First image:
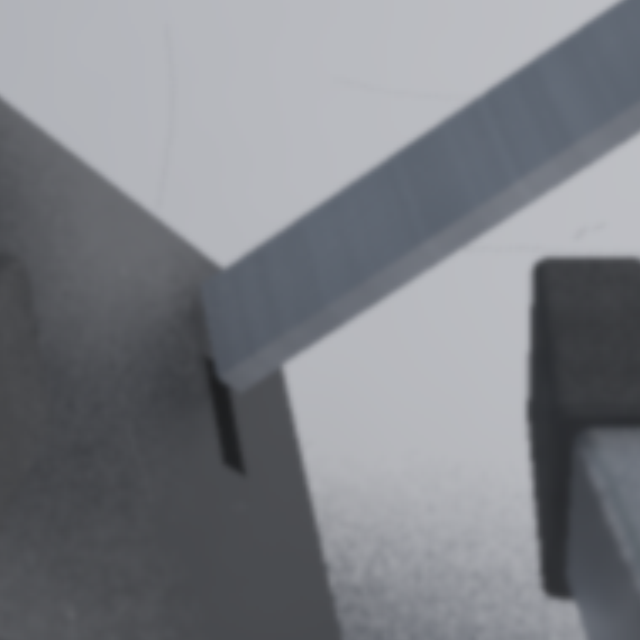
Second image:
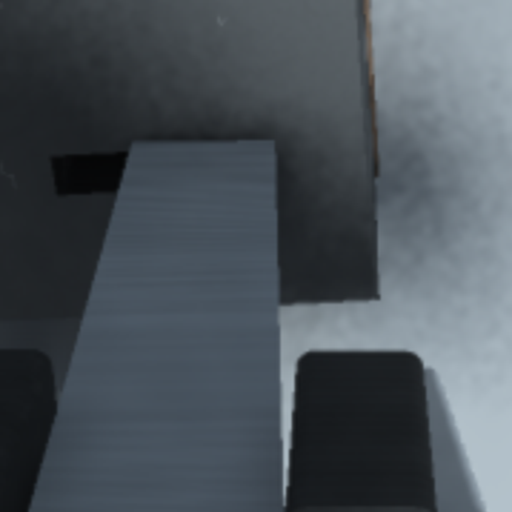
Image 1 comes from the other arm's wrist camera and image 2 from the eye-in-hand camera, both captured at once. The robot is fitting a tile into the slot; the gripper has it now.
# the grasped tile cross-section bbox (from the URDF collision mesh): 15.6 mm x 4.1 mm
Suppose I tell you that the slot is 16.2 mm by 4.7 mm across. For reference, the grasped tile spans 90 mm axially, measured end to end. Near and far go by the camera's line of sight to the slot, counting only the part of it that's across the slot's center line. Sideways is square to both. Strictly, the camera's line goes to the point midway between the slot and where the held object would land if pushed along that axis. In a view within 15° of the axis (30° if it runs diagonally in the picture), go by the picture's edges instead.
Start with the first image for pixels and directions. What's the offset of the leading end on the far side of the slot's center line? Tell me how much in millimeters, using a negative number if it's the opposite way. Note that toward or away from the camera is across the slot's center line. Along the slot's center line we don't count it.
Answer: +4.8
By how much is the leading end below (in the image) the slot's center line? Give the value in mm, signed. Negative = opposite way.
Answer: -8.3
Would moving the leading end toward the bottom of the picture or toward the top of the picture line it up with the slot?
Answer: Down
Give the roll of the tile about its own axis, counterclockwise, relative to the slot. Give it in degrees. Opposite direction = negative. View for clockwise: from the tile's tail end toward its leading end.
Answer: -4
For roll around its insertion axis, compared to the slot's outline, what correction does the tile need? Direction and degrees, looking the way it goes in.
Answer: Counterclockwise 4°
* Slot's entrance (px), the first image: (224, 414)
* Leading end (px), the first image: (219, 338)
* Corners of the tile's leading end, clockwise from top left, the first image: (199, 285), (220, 301), (239, 393), (217, 378)
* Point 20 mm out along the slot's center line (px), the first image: (364, 337)
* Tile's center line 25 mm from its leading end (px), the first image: (384, 228)
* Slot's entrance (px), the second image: (124, 171)
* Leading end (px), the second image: (204, 158)
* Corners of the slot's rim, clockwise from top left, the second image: (49, 156), (193, 147), (198, 187), (56, 195)
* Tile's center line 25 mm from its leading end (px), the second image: (195, 233)
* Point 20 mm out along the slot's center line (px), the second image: (98, 237)
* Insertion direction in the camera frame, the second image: [-0.03, -0.49, 0.87]
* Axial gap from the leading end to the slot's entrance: 2.2 mm
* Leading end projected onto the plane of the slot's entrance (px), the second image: (206, 152)
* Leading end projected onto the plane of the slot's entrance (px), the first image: (204, 346)
